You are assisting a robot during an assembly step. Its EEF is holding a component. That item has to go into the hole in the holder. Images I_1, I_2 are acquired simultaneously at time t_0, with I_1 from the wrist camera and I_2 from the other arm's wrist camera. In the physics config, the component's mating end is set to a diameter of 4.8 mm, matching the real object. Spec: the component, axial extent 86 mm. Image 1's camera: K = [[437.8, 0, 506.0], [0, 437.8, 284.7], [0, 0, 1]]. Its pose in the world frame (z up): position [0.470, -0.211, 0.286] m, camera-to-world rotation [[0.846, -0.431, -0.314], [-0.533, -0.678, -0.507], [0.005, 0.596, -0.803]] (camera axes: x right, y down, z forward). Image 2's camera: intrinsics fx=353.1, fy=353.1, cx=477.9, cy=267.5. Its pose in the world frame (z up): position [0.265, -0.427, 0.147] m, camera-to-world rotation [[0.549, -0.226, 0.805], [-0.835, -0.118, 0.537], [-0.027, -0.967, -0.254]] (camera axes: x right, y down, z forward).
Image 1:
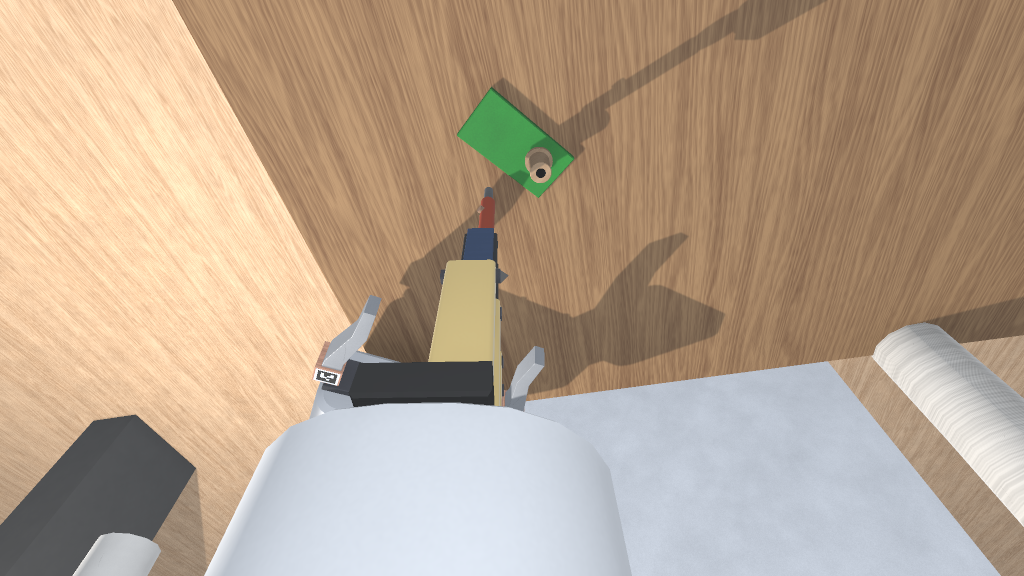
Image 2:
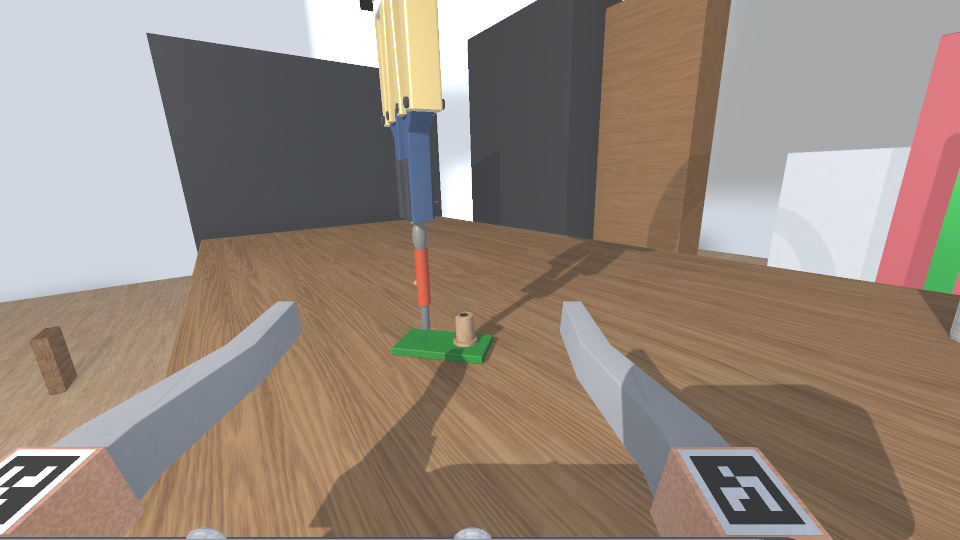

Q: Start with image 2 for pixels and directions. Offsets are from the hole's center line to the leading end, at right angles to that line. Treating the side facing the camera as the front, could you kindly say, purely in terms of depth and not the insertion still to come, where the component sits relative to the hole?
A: In front of it
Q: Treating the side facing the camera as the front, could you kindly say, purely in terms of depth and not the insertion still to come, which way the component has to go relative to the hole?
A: Toward the back
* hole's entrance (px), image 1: (540, 173)
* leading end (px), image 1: (488, 190)
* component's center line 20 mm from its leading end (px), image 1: (487, 207)
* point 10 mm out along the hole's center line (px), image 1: (542, 180)
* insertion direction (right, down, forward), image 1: [-0.01, -0.60, 0.80]
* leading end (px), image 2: (426, 328)
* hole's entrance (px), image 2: (464, 314)
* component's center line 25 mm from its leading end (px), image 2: (423, 288)
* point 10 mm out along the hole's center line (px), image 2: (463, 300)
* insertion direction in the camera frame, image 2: [0.03, 0.97, 0.25]
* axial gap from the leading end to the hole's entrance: 0.3 mm
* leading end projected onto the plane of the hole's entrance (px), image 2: (426, 329)
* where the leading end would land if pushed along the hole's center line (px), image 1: (488, 190)
